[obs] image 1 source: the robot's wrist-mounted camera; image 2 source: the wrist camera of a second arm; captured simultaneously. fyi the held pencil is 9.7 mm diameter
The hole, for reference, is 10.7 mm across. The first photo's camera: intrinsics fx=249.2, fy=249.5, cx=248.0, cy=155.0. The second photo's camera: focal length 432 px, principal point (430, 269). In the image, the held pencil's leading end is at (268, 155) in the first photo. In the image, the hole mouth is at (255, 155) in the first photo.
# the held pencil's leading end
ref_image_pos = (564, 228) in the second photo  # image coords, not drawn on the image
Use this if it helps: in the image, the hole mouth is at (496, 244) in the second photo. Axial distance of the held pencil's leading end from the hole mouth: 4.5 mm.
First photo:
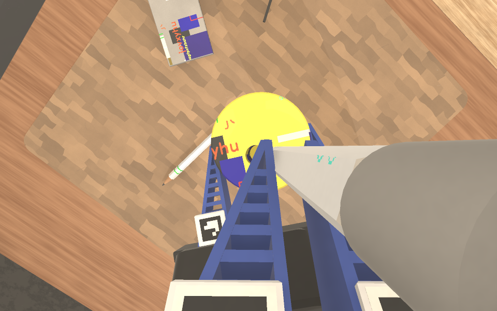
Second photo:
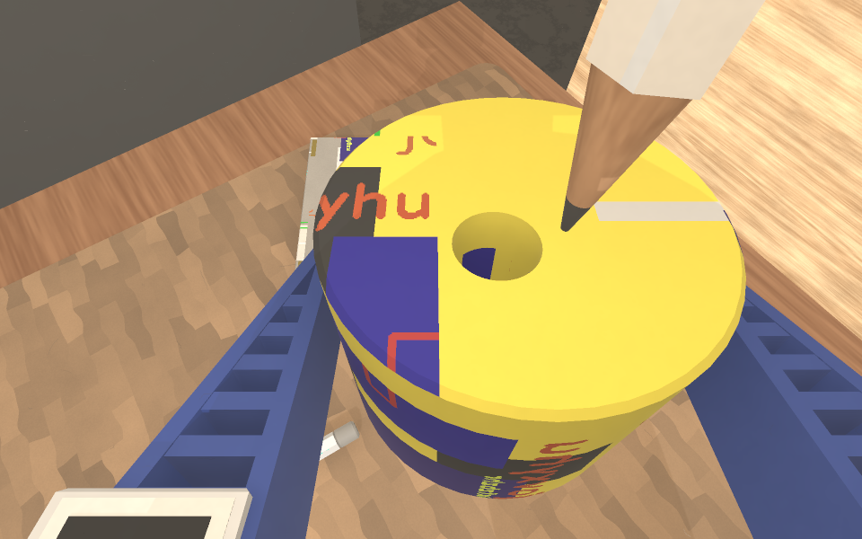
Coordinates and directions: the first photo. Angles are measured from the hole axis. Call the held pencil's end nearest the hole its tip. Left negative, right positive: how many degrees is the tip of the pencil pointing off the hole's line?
-5°
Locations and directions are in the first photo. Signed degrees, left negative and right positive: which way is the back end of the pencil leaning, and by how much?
+5°
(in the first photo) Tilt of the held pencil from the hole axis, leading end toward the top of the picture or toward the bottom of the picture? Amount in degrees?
down, 1°
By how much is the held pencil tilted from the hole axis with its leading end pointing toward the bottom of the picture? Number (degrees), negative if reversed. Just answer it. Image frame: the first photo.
1
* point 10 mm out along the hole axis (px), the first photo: (254, 156)
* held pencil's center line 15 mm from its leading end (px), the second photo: (628, 103)
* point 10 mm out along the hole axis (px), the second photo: (509, 179)
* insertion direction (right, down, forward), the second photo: [0.00, 0.60, 0.80]
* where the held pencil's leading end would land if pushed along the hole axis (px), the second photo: (555, 254)
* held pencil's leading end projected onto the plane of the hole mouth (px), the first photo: (268, 155)
